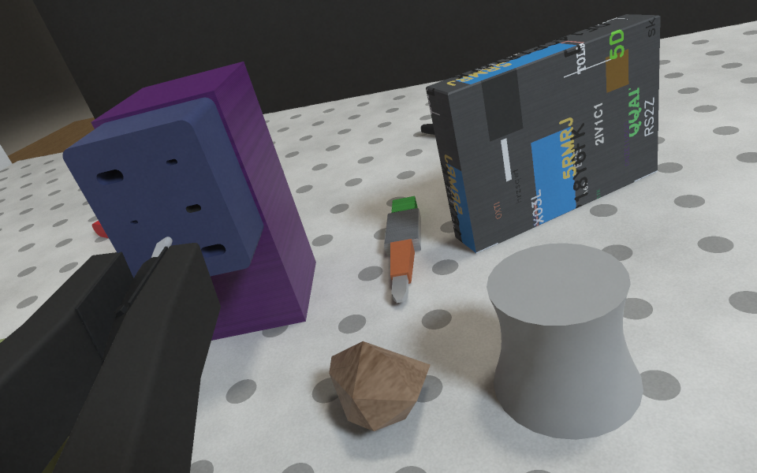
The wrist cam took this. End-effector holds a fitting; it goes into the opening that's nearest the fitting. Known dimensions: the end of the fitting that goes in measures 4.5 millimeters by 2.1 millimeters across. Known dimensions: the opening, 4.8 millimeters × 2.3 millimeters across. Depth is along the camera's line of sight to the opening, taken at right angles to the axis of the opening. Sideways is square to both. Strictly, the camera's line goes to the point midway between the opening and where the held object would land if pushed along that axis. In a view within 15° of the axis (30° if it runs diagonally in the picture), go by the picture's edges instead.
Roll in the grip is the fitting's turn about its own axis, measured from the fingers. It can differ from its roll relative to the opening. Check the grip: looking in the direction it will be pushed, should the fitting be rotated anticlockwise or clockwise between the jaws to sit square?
It should be rotated clockwise between the jaws.

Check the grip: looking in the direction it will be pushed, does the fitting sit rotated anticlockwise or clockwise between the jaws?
It sits rotated anticlockwise between the jaws.

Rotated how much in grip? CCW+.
+23.9°

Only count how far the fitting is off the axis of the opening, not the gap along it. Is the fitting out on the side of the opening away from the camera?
No

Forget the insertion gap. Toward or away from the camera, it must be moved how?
Away from the camera

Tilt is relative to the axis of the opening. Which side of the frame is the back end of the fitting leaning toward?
Right

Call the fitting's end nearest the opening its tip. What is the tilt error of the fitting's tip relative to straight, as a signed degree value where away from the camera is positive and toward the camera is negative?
+8.3°

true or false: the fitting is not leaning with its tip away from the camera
false

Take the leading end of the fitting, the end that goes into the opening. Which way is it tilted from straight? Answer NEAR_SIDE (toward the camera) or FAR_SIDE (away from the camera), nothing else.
FAR_SIDE

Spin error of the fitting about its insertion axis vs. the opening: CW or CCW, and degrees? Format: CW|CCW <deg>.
CCW 17.7
